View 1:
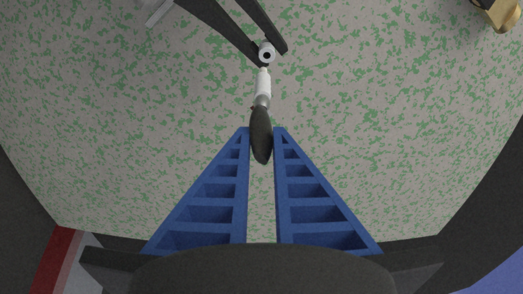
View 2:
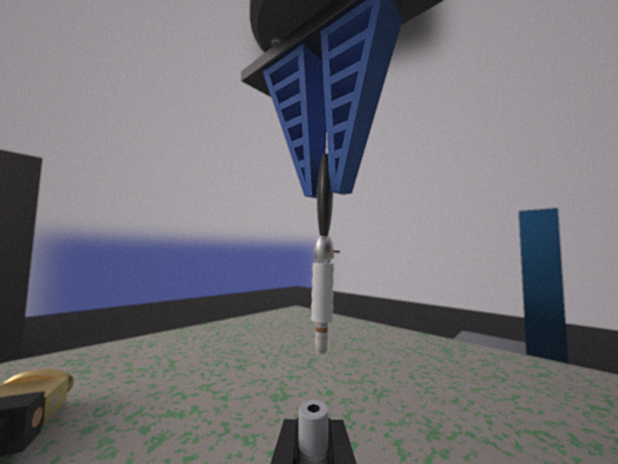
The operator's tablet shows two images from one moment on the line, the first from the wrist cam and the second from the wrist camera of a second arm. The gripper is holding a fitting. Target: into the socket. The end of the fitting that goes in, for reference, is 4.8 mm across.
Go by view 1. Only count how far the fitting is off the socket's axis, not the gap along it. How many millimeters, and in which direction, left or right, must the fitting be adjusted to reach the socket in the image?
2.2 mm, right
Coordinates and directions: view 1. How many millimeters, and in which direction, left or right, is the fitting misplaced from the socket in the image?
2.2 mm, left
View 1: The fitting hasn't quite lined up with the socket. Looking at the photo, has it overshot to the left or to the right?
It has overshot to the left.
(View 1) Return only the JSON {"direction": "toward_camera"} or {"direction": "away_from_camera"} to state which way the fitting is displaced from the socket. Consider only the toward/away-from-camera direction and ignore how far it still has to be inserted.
{"direction": "away_from_camera"}
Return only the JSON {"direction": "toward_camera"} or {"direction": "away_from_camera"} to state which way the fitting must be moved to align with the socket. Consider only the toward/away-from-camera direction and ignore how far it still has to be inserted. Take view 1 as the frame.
{"direction": "toward_camera"}
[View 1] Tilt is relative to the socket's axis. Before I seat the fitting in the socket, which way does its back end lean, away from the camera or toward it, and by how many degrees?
Away from the camera, by 2 degrees.
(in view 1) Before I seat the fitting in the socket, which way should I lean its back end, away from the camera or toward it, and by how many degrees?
Toward the camera, by 2 degrees.
